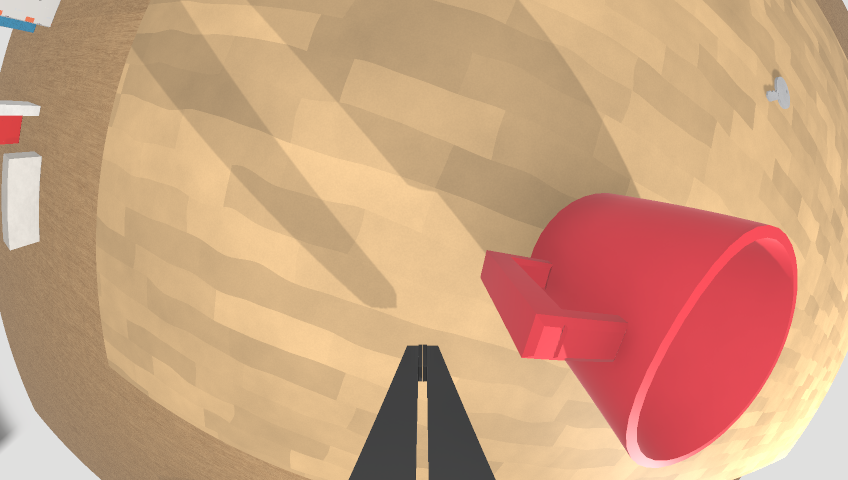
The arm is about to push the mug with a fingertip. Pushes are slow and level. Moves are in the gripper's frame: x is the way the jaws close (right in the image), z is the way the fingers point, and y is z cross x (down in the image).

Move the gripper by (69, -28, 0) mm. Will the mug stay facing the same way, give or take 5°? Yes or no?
Yes

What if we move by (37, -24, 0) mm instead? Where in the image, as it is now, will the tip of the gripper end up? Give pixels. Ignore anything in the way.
(502, 305)
